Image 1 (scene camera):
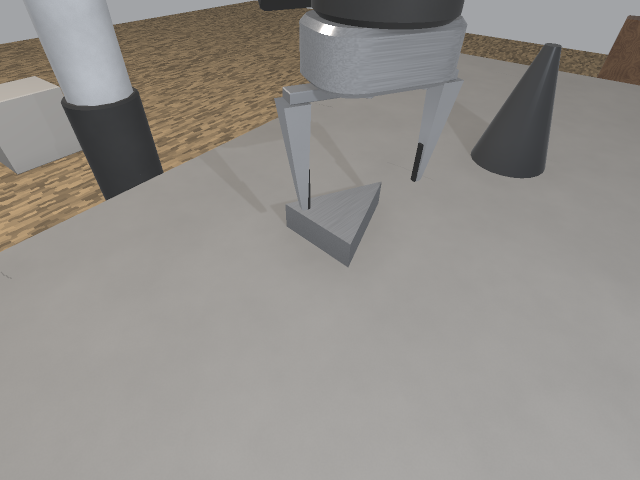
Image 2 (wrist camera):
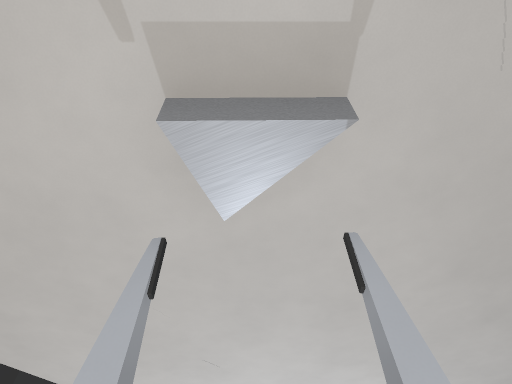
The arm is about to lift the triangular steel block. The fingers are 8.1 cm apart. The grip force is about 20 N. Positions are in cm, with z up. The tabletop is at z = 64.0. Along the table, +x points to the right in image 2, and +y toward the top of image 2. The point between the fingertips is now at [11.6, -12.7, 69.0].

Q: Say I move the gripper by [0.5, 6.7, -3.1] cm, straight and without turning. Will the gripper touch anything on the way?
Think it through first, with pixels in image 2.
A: Path of the gripper's tip: [255, 237] to [266, 65]
Height above the table: 5.0 cm to 1.9 cm
Nothing is in the way.
Answer: No

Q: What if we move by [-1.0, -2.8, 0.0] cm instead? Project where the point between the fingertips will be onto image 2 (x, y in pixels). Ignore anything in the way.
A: [236, 274]
